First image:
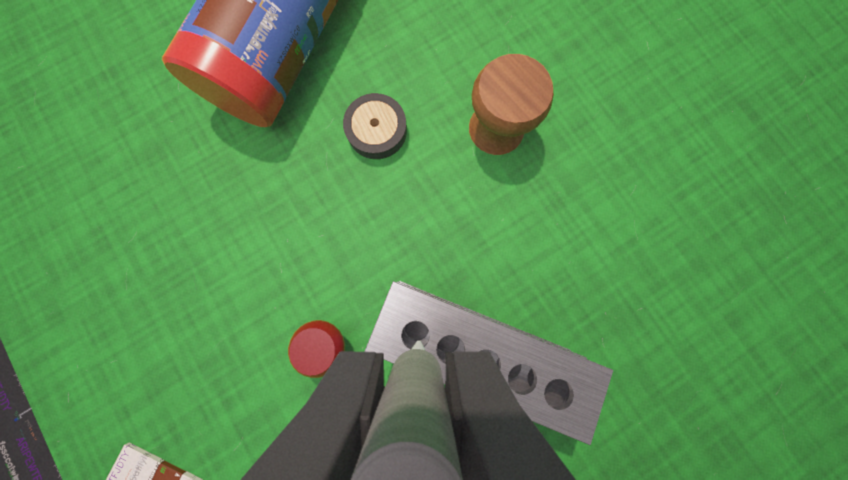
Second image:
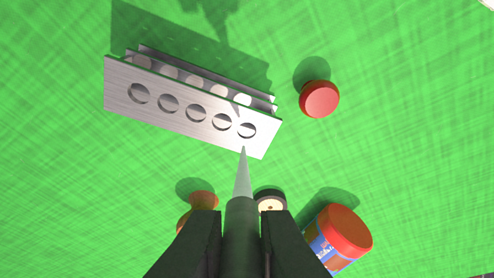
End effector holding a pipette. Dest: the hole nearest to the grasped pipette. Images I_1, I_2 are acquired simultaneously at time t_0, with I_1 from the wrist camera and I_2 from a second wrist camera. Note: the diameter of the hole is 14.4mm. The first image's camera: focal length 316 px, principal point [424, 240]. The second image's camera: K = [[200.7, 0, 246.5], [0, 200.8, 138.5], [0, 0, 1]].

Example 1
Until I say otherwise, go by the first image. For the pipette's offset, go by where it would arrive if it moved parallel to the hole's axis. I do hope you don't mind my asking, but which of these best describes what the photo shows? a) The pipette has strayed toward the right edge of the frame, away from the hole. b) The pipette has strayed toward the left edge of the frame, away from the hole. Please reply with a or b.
a

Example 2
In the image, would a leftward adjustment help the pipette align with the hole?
Yes
